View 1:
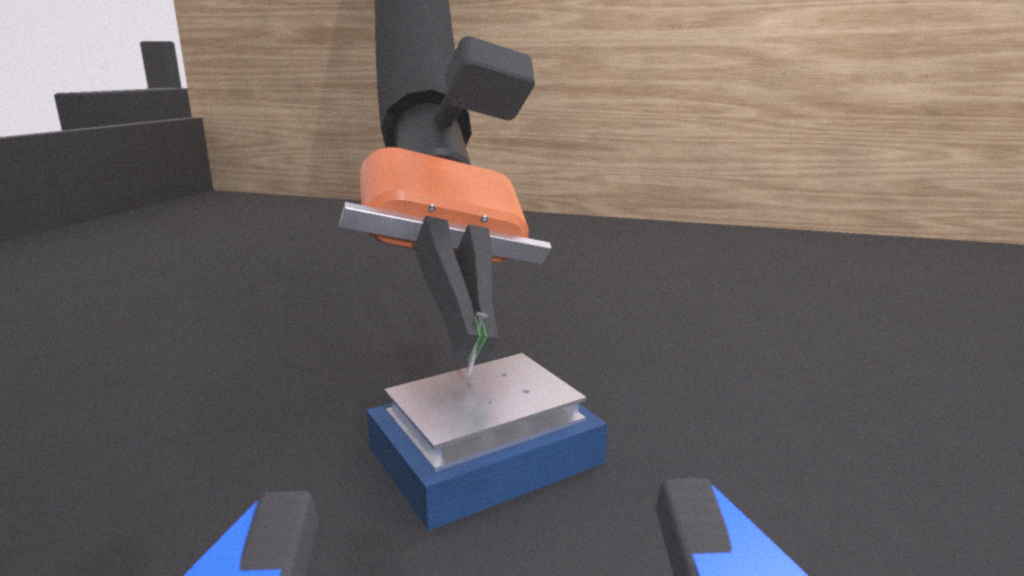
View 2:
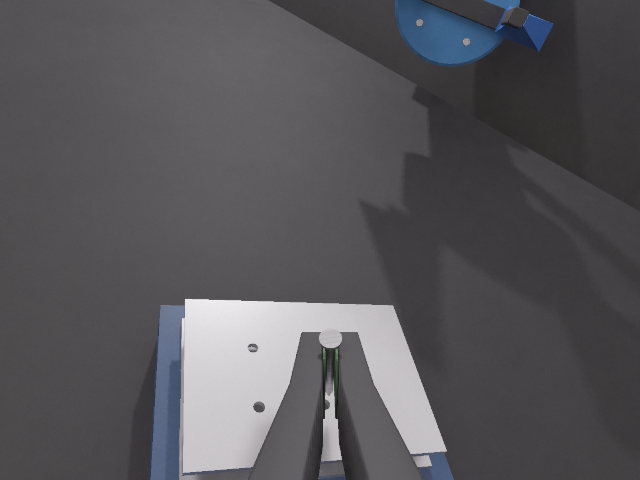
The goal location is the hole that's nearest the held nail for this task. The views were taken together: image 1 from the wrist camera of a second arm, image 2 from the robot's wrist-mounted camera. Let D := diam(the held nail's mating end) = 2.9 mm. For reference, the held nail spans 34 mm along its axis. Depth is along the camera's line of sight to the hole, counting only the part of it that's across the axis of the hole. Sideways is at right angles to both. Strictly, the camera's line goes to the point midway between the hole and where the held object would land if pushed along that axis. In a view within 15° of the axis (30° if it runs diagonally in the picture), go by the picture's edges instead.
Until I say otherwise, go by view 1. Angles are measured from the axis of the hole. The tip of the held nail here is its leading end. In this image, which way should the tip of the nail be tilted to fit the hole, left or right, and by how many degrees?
Right, 14 degrees

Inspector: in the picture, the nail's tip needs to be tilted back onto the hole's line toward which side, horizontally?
Right

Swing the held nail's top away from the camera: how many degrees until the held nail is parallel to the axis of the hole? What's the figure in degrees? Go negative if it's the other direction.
-9
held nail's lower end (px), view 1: (467, 376)
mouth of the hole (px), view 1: (467, 384)
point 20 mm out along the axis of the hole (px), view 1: (467, 349)
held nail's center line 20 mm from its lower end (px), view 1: (476, 340)
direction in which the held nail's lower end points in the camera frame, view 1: [-0.23, 0.96, 0.16]
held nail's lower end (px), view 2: (328, 395)
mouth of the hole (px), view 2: (324, 404)
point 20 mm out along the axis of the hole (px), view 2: (343, 371)
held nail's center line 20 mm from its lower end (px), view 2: (329, 364)
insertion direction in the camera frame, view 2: [-0.27, 0.72, 0.64]
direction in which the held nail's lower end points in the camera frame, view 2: [0.00, 0.69, 0.72]
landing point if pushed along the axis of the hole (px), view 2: (324, 403)
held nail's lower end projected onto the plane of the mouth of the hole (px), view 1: (468, 385)
